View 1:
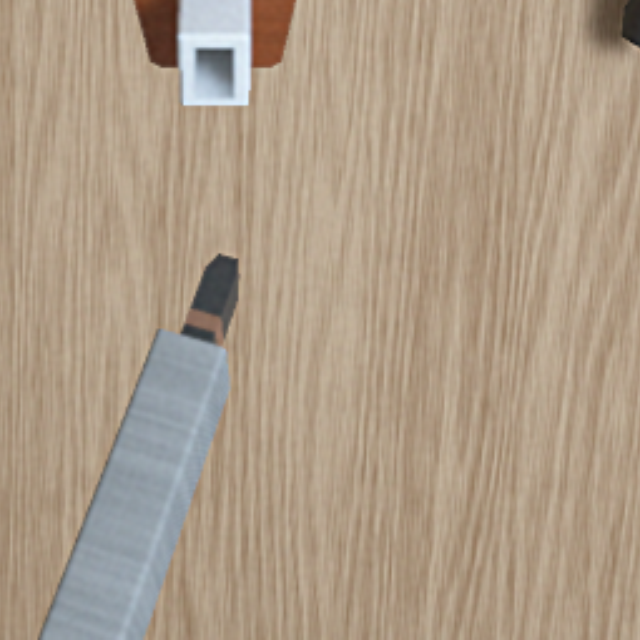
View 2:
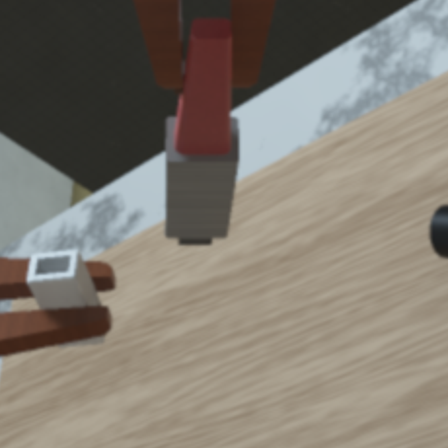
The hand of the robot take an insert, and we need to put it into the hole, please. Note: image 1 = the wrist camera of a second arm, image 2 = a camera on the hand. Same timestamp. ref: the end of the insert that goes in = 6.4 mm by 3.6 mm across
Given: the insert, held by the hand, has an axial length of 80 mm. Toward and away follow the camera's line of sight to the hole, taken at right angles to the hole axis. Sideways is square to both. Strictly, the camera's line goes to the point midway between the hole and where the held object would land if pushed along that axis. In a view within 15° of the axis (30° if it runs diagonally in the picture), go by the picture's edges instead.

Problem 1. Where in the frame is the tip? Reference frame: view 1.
(229, 264)

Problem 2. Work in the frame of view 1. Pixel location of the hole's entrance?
(214, 73)

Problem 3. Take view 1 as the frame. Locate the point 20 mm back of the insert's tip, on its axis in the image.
(168, 430)

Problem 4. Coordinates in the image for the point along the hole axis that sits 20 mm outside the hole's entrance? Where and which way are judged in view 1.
(211, 229)

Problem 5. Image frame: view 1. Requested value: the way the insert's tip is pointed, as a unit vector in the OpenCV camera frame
[0.32, -0.77, 0.56]

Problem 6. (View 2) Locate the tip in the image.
(194, 240)

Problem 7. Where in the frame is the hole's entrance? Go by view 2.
(52, 265)

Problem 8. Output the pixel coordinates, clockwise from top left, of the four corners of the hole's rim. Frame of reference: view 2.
(37, 258), (71, 254), (68, 271), (34, 275)

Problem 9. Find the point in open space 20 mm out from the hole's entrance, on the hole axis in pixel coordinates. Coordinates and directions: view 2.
(23, 199)

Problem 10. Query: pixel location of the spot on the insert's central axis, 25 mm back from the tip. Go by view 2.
(198, 191)

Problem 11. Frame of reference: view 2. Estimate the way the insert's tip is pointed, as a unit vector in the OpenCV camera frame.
[-0.06, 0.50, 0.86]

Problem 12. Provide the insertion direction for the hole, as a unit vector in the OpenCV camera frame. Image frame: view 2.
[0.17, 0.74, 0.65]

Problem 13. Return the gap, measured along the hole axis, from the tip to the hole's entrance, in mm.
1

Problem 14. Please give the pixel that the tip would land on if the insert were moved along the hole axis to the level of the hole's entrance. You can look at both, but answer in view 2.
(195, 244)

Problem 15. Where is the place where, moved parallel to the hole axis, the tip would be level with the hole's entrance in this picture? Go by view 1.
(229, 255)

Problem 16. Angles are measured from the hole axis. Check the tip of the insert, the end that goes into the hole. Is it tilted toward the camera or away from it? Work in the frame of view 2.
Away from it

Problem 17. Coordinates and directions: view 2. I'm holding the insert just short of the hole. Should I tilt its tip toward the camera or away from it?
Toward the camera.

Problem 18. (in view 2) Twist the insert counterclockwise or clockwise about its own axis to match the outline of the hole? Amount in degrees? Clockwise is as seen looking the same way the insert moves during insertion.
0.2° clockwise

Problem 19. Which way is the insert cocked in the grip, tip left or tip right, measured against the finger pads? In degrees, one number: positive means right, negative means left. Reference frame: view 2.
-3.3

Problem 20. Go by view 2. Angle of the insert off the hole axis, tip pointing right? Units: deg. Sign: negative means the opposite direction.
-5.1

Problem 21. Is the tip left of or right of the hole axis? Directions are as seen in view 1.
right
